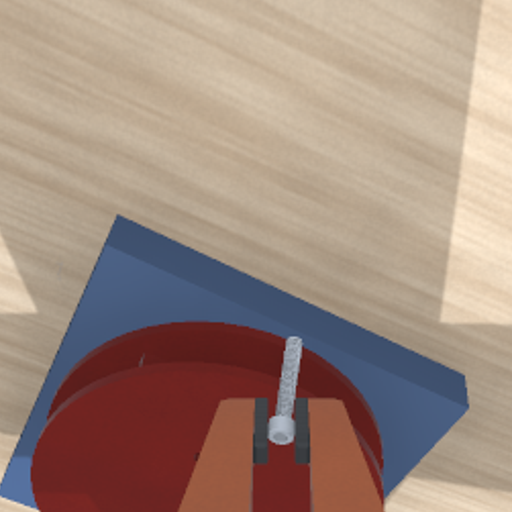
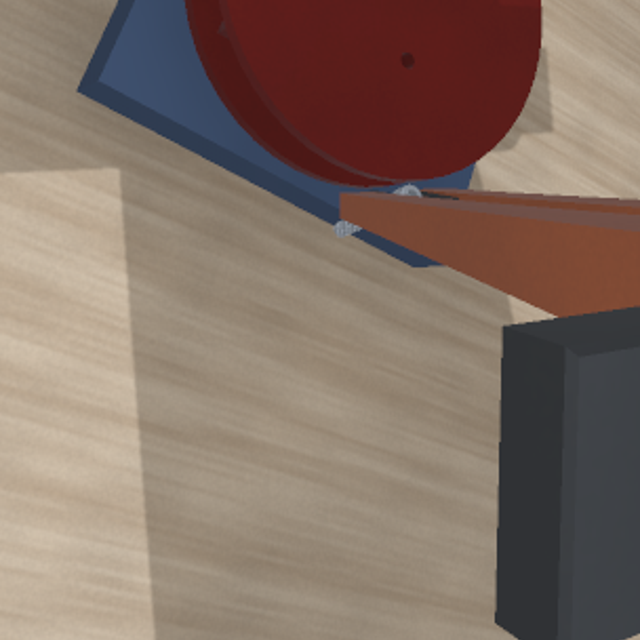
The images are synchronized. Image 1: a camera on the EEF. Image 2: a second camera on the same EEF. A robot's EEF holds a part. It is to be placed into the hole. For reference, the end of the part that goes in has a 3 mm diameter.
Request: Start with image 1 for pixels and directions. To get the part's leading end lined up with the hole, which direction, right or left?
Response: Left
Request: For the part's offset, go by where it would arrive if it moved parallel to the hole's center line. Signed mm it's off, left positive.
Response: -15.2 mm
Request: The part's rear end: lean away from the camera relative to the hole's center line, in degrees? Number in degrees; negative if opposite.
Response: 12
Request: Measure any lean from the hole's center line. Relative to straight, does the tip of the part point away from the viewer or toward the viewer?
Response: toward
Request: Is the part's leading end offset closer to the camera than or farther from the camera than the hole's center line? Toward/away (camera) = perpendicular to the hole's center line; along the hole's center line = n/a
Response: Closer
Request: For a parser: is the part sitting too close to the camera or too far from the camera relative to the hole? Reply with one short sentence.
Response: It is too close to the camera.
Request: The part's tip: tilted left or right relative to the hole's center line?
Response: Right
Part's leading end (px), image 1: (294, 341)
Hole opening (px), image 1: (201, 457)
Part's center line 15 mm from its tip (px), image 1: (284, 406)
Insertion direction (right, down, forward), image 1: [0.06, -0.70, 0.71]
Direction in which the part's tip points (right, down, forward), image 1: [0.12, -0.82, 0.56]
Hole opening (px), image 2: (407, 60)
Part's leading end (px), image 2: (339, 230)
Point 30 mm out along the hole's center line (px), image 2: (509, 28)
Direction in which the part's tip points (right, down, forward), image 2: [-0.62, 0.32, 0.72]
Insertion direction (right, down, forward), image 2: [-0.60, 0.13, 0.79]
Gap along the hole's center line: 0.4 mm
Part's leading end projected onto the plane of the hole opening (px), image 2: (338, 230)
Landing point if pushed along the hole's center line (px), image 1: (294, 340)
